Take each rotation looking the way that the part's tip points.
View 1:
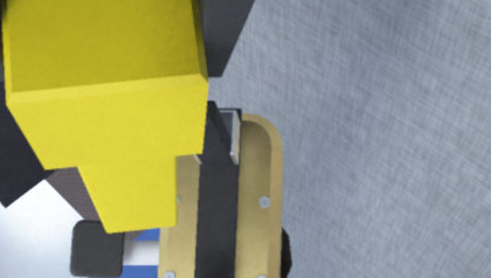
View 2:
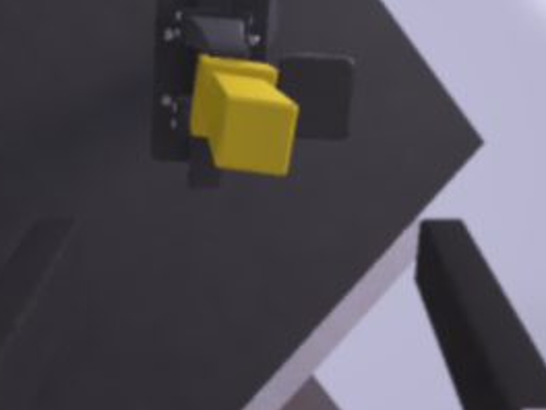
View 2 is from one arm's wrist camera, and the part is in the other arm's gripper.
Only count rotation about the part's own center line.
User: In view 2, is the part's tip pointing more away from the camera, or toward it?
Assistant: Toward
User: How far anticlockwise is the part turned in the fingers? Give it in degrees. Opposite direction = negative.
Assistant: 5
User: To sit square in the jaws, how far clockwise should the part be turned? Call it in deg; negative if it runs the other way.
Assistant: 5
